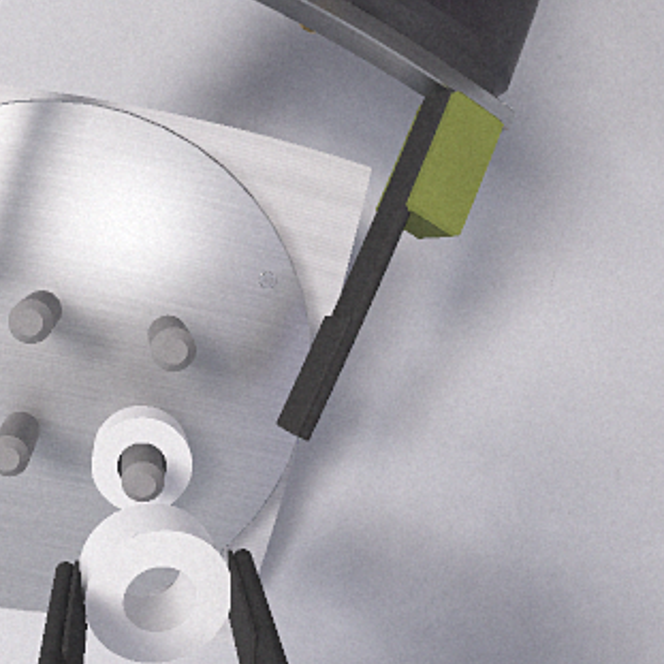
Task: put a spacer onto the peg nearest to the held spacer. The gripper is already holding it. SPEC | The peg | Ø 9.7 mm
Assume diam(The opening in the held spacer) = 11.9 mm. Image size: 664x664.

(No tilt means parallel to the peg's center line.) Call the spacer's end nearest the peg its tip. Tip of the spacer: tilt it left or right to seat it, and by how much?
Right by 8°
